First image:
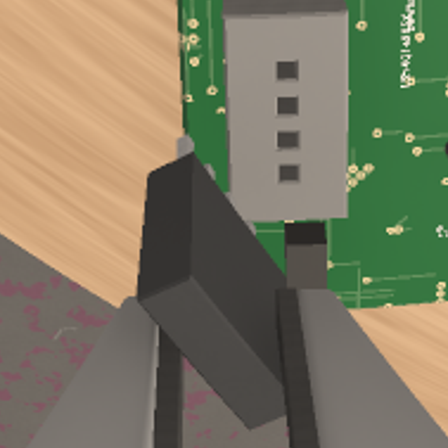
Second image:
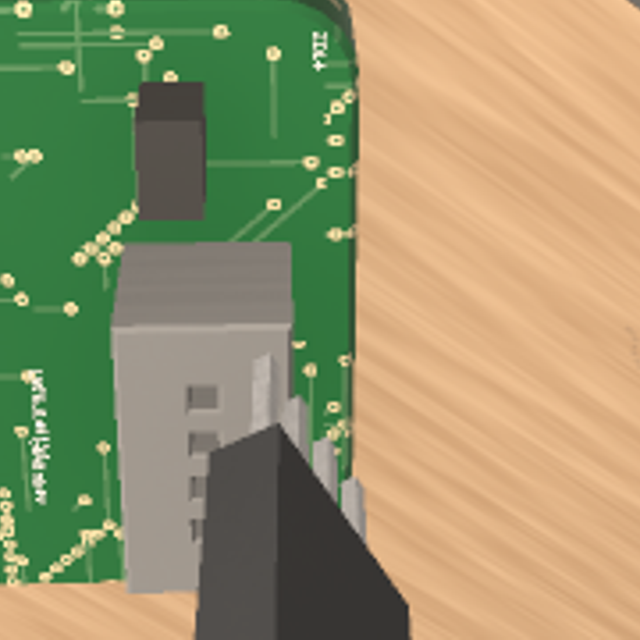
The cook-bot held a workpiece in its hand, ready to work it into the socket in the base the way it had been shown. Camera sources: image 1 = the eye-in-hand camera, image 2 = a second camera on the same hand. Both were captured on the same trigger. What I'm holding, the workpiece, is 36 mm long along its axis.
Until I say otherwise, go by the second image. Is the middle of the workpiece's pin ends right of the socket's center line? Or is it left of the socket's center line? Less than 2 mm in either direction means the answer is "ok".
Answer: Right
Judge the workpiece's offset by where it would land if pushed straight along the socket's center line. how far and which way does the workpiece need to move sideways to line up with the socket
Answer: 9 mm left
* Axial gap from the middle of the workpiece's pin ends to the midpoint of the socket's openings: 3 mm
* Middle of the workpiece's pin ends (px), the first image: (216, 184)
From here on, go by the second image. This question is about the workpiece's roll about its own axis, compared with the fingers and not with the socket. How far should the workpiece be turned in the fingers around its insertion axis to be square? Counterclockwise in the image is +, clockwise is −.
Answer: -28.8°
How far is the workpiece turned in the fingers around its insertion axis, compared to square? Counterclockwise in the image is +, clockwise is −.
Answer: 28.8°
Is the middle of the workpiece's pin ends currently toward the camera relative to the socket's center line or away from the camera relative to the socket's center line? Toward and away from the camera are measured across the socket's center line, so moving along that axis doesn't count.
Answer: Toward
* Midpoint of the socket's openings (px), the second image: (206, 467)
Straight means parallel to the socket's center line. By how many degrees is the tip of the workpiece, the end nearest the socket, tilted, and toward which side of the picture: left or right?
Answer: 1.5° to the right
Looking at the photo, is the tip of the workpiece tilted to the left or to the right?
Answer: To the right.
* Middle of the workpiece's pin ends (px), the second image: (310, 425)
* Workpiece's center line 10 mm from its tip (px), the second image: (311, 527)
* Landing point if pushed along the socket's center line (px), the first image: (217, 173)
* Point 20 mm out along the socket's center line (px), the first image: (295, 203)
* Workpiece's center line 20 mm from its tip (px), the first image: (219, 271)
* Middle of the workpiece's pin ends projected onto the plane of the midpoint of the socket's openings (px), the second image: (309, 400)
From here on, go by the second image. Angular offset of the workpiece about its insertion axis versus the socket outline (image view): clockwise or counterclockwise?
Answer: counterclockwise
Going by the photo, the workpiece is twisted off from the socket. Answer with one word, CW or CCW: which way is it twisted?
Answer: CCW
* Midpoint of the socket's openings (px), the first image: (287, 123)
